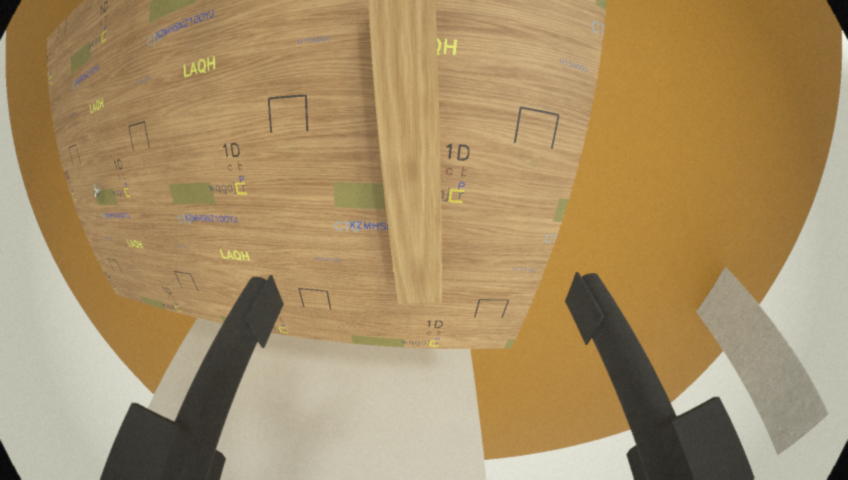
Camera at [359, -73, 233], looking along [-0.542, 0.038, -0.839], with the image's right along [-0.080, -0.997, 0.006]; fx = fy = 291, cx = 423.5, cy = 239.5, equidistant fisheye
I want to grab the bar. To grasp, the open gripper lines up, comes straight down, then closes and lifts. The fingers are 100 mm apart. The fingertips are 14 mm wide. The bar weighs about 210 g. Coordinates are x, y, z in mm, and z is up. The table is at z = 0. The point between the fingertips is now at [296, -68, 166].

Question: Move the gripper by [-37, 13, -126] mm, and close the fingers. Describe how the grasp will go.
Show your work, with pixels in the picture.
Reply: Open fingertips: [344, 214] and [475, 212]
Their height above the table: 41 mm
Way in: clear.
Between the pads: nothing. They close 9 mm short of it.
Answer: The fingers miss it, and close on air.
